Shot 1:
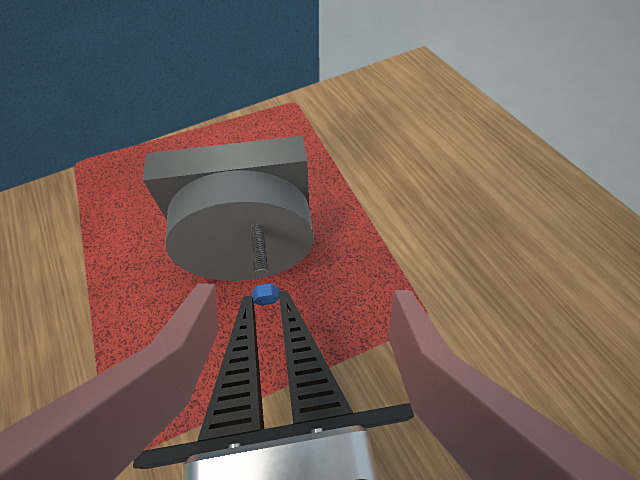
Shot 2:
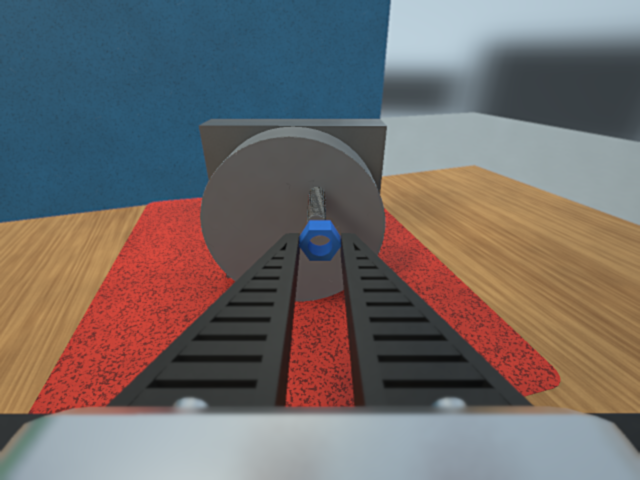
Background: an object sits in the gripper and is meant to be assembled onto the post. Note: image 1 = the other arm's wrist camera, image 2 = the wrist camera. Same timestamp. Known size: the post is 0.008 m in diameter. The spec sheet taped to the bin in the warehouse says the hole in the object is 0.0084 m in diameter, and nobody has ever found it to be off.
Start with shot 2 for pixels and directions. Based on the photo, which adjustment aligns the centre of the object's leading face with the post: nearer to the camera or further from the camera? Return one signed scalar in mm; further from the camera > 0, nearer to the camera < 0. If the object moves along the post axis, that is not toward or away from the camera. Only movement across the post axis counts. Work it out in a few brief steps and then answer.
Shot 2: leading end at (319, 235), post at (316, 223)
Shot 1: leading end at (265, 288), post at (261, 272)
Let g be the gap along the axis, d the offset away from shot 2's camera, and s the offset to the right in shot 2
s ≈ 1.5 mm
In shot 2 it looks 4.3 mm out along the axis: 0.45 g + 0.89 d - 0.01 s = 4.3
In shot 1 it looks 8.9 mm out along the axis: 0.88 g + 0.47 d - 0.04 s = 8.9
Solving: g = 10.4 mm, d = -0.4 mm
Answer: +0.4

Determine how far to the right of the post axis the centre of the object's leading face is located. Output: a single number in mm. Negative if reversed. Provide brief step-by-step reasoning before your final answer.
Leading end at (319, 235), post at (316, 223)
Gap along the axis ≈ 10.4 mm
Pushed straight on, it lands at (319, 222)
Its miss has a component of 3.7 px to the right
Scale that way ≈ 2.55 px/mm
Offset = 3.7 / 2.55 = 1.5 mm
Answer: +1.5
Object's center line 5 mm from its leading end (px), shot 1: (266, 297)
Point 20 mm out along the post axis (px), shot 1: (264, 305)
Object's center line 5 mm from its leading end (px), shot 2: (320, 243)
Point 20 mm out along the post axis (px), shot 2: (315, 250)
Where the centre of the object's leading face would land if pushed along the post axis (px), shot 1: (263, 272)

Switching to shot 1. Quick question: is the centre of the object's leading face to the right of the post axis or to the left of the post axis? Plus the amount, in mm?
Right, 1.4 mm

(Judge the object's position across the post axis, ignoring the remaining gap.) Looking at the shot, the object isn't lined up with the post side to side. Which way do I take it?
Left
